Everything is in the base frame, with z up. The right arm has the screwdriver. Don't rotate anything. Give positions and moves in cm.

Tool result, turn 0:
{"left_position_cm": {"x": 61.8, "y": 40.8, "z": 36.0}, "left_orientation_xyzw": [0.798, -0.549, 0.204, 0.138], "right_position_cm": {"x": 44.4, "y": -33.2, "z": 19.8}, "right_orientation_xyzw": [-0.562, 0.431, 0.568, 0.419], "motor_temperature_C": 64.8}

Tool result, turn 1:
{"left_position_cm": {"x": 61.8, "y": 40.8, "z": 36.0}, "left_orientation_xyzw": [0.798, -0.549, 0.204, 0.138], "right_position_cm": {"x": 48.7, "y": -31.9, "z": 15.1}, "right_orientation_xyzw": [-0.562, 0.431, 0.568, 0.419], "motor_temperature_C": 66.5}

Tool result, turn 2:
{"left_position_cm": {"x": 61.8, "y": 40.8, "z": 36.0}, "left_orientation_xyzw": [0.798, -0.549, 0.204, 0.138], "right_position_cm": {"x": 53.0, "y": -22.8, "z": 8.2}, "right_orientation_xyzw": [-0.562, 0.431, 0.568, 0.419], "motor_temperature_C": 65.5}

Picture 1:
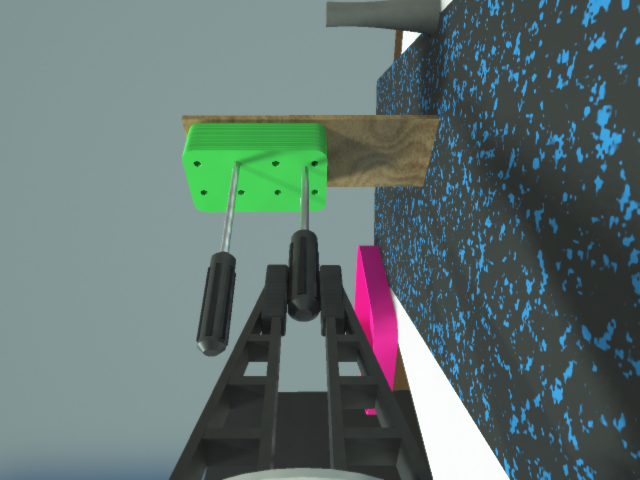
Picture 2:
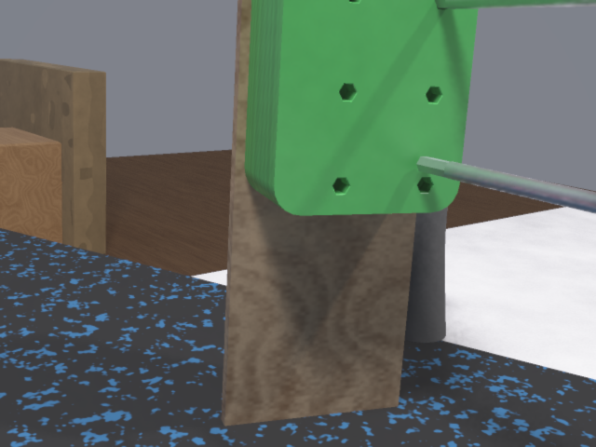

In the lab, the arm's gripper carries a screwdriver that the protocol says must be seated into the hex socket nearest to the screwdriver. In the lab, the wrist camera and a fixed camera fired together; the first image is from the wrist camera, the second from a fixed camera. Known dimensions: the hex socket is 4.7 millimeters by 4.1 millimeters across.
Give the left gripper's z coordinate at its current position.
36.0 cm

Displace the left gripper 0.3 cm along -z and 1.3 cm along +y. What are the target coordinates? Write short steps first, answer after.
Now at {"x": 61.8, "y": 40.8, "z": 36.0}
Move by {"x": 0.0, "y": 1.3, "z": -0.3}
x: 61.8 + 0.0 = 61.8
y: 40.8 + 1.3 = 42.1
z: 36.0 - 0.3 = 35.7
So: {"x": 61.8, "y": 42.1, "z": 35.7}
